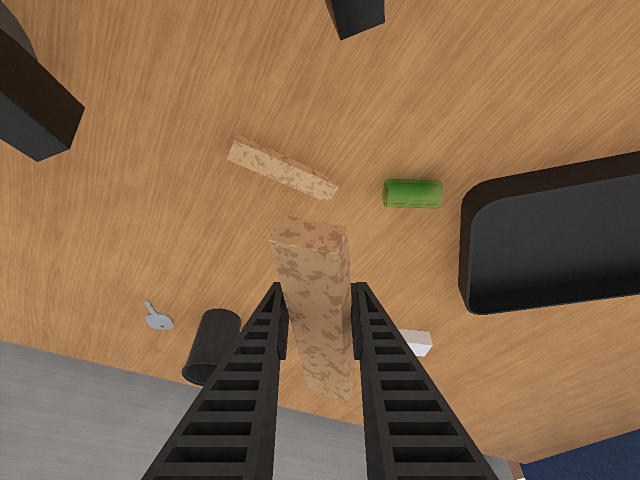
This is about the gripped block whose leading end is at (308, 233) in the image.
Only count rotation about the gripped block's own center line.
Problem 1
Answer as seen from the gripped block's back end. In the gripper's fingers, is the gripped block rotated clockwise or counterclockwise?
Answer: Counterclockwise
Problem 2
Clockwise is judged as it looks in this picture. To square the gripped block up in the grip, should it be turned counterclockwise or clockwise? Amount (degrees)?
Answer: Counterclockwise, 20.7 deg
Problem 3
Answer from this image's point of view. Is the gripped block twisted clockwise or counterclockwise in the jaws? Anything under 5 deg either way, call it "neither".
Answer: Clockwise
